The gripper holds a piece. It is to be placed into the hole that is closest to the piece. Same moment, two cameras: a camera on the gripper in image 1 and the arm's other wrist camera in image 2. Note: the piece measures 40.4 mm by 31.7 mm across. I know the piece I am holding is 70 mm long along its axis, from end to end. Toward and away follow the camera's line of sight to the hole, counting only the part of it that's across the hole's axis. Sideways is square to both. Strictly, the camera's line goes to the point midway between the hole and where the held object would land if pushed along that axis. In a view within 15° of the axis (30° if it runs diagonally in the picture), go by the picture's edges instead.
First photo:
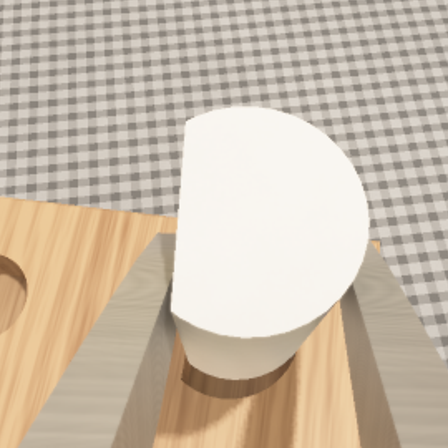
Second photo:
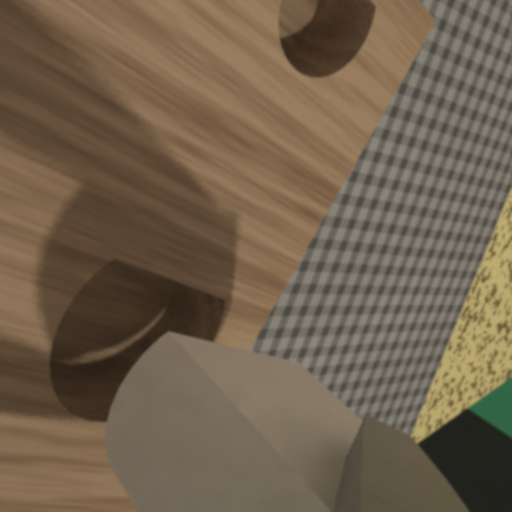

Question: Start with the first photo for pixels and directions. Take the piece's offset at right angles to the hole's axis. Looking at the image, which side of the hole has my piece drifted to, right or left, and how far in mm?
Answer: Right, 2.1 mm
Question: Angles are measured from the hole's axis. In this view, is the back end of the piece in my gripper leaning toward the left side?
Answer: No
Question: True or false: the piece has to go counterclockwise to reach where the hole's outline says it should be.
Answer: False.
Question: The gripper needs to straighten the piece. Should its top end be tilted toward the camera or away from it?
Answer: away
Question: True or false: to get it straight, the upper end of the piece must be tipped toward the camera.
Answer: False
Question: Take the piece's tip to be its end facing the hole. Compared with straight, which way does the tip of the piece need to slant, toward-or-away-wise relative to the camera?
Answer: Toward the camera
